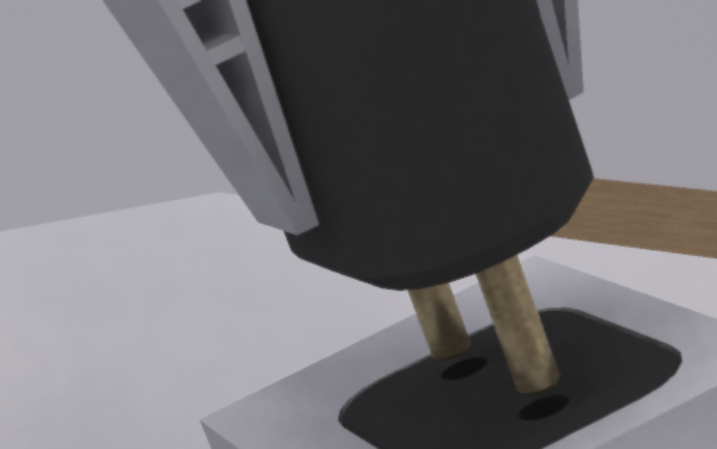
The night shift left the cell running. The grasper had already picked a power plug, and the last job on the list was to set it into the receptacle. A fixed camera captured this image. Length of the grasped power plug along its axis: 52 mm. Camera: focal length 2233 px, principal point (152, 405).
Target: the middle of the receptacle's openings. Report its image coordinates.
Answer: (502, 387)

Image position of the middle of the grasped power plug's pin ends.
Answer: (494, 369)

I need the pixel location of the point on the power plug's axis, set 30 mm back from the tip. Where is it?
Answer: (396, 99)

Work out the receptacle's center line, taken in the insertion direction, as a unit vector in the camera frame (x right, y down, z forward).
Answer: [0.37, 0.88, 0.31]

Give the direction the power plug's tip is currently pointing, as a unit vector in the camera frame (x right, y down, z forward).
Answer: [0.37, 0.88, 0.31]

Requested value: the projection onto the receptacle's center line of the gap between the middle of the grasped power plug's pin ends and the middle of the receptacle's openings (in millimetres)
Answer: 2.0 mm

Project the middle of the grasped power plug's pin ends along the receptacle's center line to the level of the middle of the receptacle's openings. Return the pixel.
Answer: (500, 386)

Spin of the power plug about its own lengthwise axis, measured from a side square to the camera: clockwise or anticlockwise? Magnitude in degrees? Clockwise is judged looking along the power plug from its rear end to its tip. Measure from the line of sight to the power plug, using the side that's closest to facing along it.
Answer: anticlockwise, 22°

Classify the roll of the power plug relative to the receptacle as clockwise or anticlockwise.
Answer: anticlockwise

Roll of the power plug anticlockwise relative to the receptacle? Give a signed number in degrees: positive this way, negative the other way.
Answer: 3
